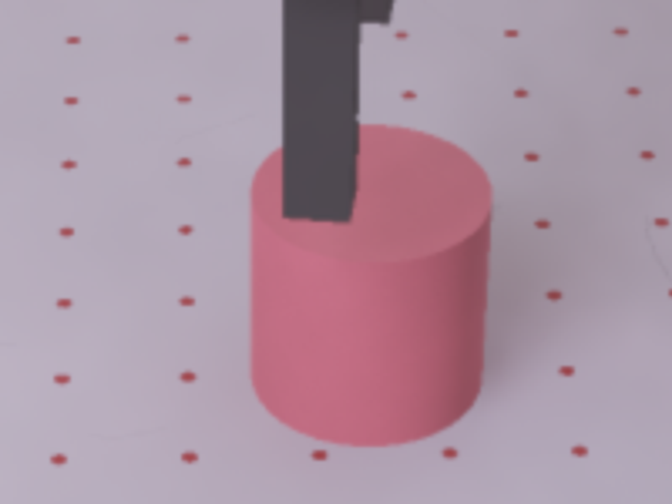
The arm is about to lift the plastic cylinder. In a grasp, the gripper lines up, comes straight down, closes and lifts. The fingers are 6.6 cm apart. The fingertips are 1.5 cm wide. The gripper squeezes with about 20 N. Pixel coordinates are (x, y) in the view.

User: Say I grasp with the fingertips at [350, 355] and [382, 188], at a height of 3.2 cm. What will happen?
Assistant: It's held firmly, and lifts cleanly.
